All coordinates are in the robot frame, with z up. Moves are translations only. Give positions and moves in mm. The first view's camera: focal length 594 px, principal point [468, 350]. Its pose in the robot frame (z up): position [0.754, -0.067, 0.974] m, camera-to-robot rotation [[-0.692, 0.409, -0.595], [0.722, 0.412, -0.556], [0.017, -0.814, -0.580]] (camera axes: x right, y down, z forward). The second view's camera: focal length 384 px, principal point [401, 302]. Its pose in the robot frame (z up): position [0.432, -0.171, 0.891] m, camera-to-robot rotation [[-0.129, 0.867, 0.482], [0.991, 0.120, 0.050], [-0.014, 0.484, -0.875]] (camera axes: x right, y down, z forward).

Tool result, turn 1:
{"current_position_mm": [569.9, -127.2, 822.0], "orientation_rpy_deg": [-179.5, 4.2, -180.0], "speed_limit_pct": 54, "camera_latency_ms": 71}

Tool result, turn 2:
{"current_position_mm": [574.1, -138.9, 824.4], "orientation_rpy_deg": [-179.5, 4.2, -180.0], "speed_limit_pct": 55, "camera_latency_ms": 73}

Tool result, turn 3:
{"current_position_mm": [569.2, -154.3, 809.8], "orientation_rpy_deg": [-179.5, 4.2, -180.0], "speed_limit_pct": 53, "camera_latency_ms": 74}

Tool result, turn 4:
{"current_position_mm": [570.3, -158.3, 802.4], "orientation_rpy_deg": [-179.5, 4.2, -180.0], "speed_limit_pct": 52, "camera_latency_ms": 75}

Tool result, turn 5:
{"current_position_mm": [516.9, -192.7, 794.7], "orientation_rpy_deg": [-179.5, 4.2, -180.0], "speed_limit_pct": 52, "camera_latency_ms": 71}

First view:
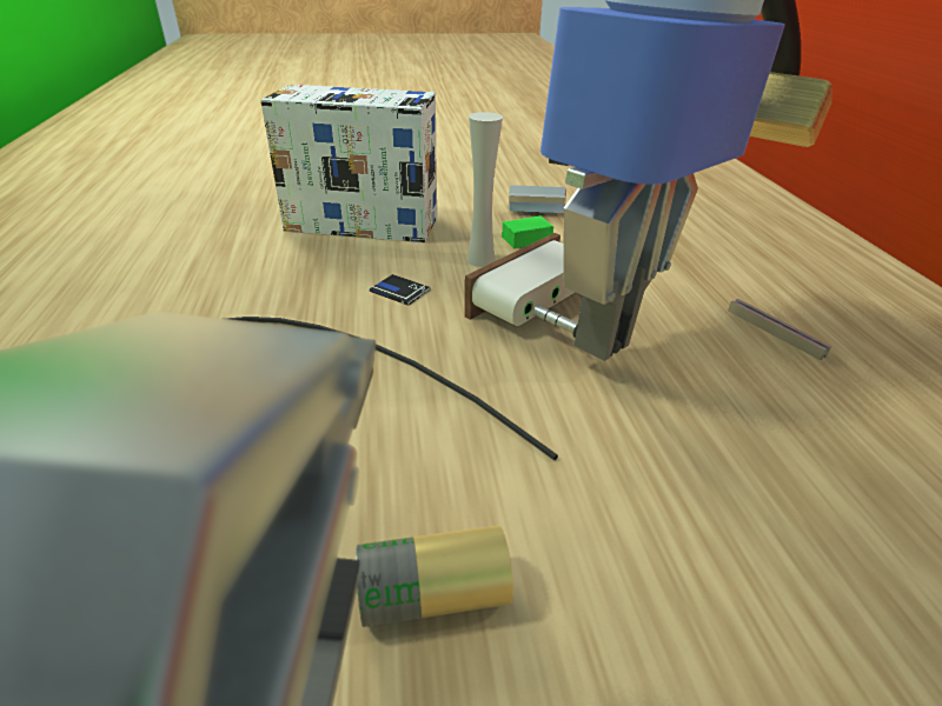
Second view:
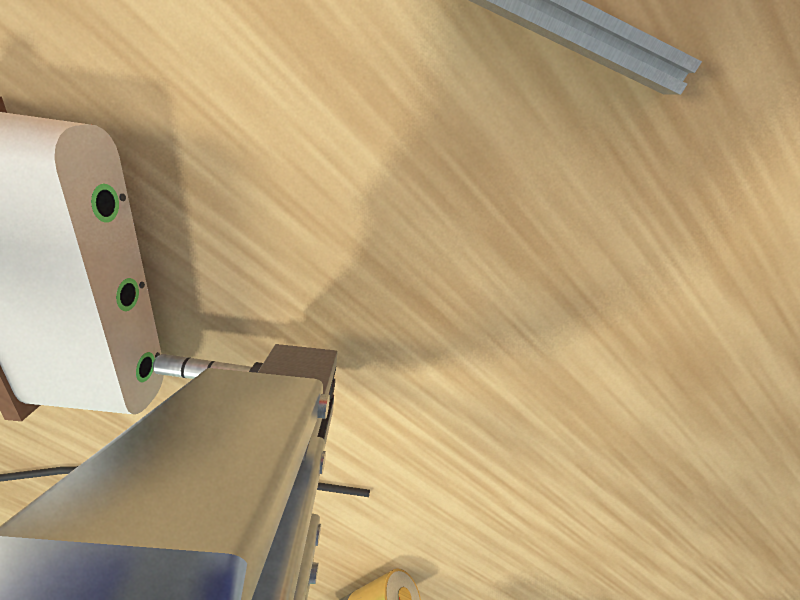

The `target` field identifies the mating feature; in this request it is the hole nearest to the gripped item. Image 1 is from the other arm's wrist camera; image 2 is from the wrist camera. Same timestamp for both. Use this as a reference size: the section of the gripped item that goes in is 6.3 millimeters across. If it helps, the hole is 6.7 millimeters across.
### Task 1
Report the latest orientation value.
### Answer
[-179.5, 4.2, -180.0]
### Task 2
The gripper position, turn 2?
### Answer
[574.1, -138.9, 824.4]
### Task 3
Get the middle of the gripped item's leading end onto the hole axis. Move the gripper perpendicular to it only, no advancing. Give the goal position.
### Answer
[519.0, -192.7, 794.6]
